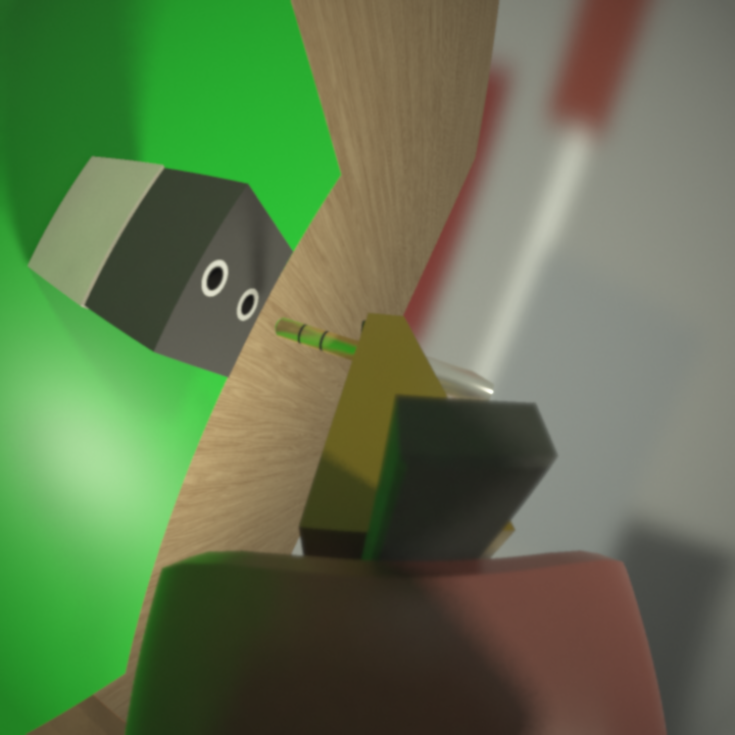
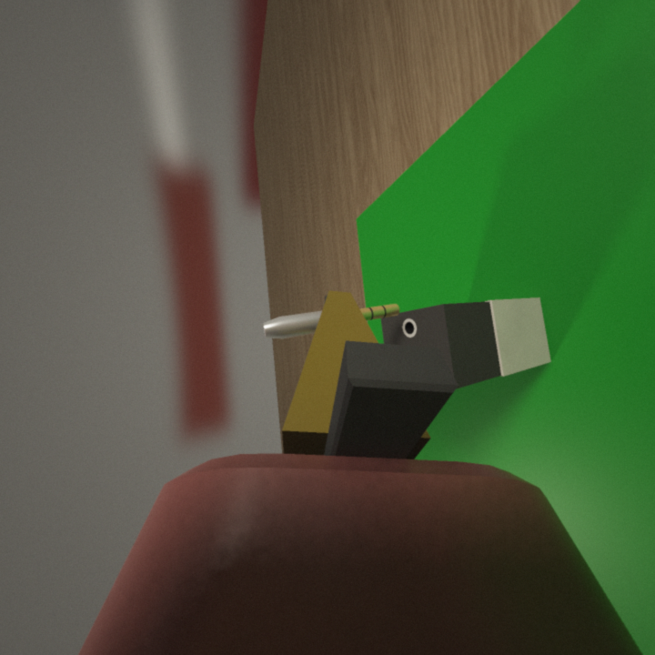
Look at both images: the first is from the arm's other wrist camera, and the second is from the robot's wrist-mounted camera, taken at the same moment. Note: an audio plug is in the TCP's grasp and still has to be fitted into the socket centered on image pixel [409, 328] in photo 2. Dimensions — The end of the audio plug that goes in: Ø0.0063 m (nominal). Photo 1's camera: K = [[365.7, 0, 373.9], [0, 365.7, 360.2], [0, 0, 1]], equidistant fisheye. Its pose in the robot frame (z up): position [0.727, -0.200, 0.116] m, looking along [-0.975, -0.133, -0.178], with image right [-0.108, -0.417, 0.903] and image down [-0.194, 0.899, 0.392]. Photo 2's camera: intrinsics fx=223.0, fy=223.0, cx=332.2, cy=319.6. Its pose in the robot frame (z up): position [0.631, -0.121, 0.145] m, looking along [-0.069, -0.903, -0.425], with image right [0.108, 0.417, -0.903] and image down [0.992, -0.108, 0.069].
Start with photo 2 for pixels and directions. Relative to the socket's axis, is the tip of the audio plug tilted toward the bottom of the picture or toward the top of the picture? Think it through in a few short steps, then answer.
Tip at (397, 309)
50 mm back along its center line: (305, 323)
If it were straight, that would be at (307, 315)
The difference has a component of 8.3 px toward the bottom of the picture
At about 2.27 px/mm, that's 8.3 / 2.27 = 3.7 mm
Its back end leans asin(3.7 / 50) = 4° that way, so its tip points toward the top of the picture
So: up
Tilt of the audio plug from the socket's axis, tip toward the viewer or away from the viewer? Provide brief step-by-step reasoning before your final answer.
Tip at (397, 309)
50 mm back along its center line: (305, 323)
If it were straight, that would be at (307, 315)
The difference has a component of 2.9 px away from the viewer
At about 0.73 px/mm, that's 2.9 / 0.73 = 4.0 mm
Its back end leans asin(4.0 / 50) = 5° that way, so its tip points toward the viewer
So: toward
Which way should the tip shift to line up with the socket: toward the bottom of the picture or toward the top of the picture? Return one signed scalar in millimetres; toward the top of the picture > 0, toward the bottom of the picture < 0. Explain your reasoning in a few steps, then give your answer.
Tip at (397, 309), socket at (409, 328)
Gap along the axis ≈ 7.7 mm
Pushed straight in, it lands at (408, 308)
Its miss has a component of 19.3 px toward the top of the picture
Scale that way ≈ 1.84 px/mm
Offset = 19.3 / 1.84 = 10.5 mm
So: -10.5
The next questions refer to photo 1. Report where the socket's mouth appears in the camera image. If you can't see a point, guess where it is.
(247, 304)
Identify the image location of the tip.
(278, 326)
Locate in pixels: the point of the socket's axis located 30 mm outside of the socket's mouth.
(333, 341)
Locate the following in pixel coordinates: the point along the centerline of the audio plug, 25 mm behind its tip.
(349, 348)
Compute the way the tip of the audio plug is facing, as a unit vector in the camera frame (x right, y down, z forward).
[-0.92, -0.30, 0.23]
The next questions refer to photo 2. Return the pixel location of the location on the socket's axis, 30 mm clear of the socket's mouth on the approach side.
(362, 333)
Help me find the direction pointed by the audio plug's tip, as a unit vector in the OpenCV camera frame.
[0.92, -0.15, 0.35]
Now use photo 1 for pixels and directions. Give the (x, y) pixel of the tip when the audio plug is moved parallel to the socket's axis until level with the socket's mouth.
(259, 317)
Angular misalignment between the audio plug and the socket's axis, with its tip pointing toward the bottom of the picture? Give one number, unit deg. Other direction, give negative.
+5
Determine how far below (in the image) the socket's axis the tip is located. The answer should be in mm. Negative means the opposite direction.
+2.3
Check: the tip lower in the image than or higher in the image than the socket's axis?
lower
